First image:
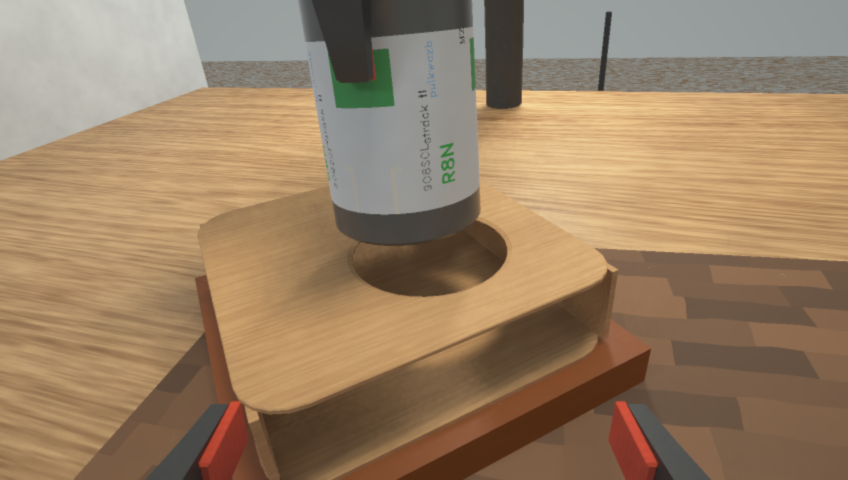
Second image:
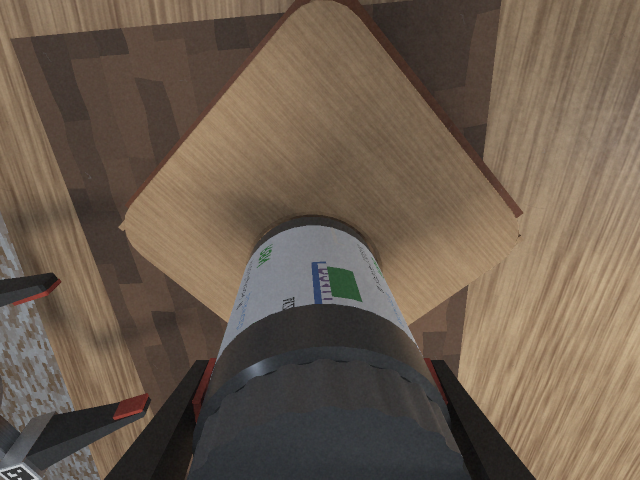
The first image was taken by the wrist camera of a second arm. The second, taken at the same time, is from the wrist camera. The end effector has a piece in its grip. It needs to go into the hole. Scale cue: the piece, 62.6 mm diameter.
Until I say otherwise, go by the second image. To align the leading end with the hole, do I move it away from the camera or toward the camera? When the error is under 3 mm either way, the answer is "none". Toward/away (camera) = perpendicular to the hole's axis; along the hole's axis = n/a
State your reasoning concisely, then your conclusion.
The second image: leading end at (311, 277), hole at (313, 276)
The first image: leading end at (408, 217), hole at (429, 247)
Let g be the gap along the axis, d the offset away from the second image's camera, and s the offset to the right in the second image
s ≈ -1.2 mm
In the second image it looks 0.6 mm out along the axis: 0.5 g + 0.86 d + 0.01 s = 0.6
In the first image it looks 14.0 mm out along the axis: 0.85 g - 0.22 d + 0.47 s = 14.0
Solving: g = 15.1 mm, d = -8.0 mm
Answer: Away
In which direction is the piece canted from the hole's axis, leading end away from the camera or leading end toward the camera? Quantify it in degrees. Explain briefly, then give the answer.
Leading end at (311, 277)
50 mm back along its center line: (316, 343)
If it were straight, that would be at (302, 348)
The difference has a component of 6.2 px toward the camera
At about 2.23 px/mm, that's 6.2 / 2.23 = 2.8 mm
Its tail end leans asin(2.8 / 50) = 3° that way, so its leading end points away from the camera
Answer: Away, 3°
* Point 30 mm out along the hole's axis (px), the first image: (424, 186)
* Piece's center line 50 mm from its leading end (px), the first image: (396, 99)
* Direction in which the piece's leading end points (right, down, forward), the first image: [0.08, 0.91, 0.40]
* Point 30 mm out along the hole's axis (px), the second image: (310, 309)
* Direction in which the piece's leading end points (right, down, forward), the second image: [-0.06, -0.37, 0.93]
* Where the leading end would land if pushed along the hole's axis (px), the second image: (313, 262)
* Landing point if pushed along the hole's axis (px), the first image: (411, 246)
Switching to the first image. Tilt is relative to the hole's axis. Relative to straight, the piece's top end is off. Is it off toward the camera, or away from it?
away
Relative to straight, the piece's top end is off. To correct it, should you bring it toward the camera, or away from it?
toward
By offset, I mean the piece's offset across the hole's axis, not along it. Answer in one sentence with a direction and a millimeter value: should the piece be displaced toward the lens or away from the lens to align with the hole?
It should be displaced 2.5 mm toward the lens.
